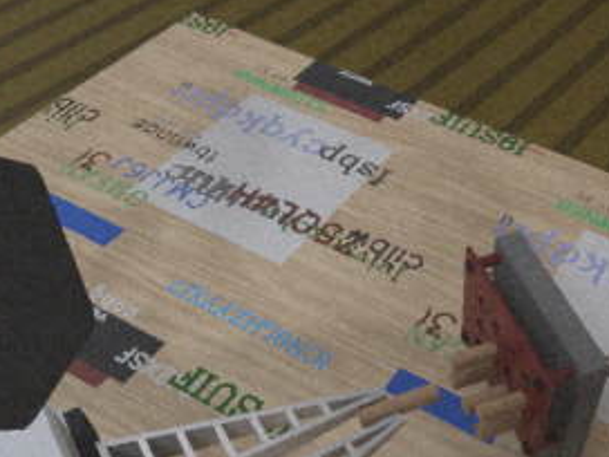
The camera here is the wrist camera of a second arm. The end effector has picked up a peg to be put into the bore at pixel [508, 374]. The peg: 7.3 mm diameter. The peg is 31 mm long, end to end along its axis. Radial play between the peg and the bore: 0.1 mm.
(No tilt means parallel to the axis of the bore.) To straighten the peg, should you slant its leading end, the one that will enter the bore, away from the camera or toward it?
away
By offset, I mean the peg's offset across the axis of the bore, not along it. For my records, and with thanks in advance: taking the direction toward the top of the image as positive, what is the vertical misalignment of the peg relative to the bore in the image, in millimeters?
+2.7 mm
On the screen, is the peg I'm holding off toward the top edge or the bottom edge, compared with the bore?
top
